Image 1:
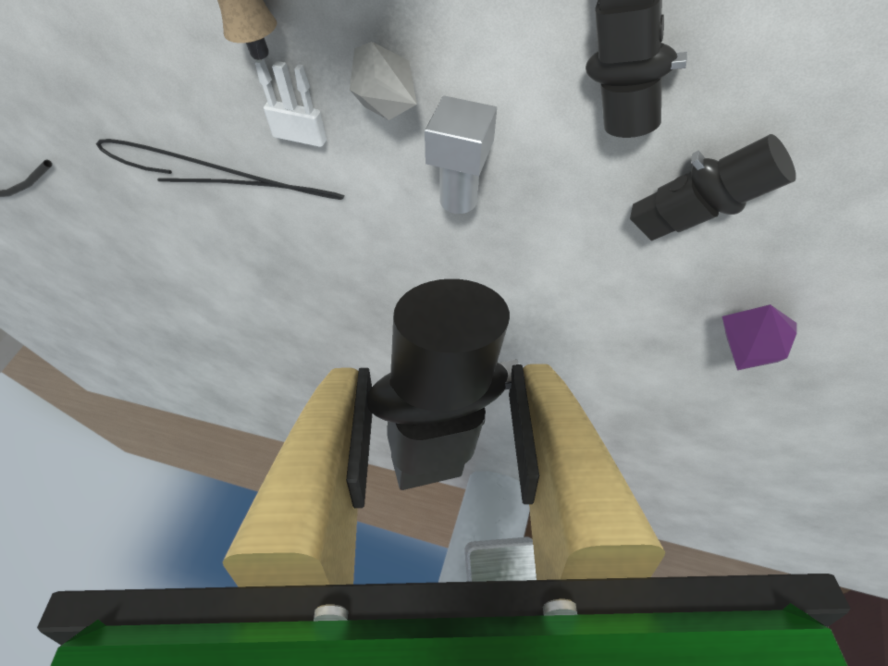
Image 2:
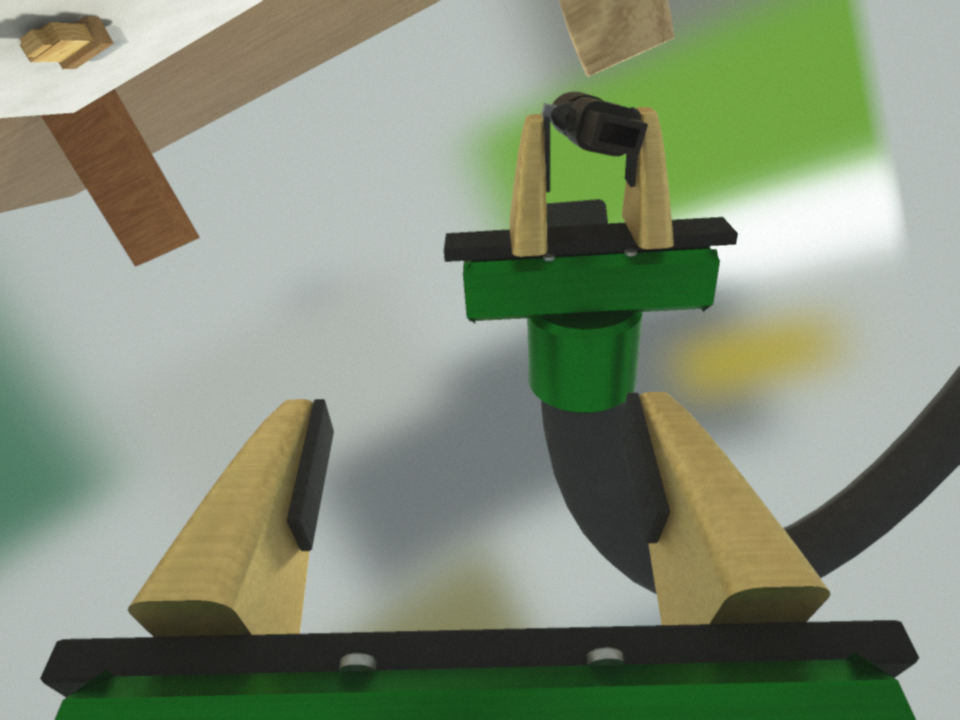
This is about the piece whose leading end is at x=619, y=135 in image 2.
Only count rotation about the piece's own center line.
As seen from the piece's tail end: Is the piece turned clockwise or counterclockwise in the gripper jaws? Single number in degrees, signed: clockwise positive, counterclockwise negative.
-15
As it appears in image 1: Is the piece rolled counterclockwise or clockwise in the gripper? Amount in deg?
Counterclockwise, 15°
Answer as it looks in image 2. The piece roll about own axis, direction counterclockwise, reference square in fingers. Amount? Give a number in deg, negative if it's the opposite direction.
-15
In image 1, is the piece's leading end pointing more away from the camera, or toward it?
Away
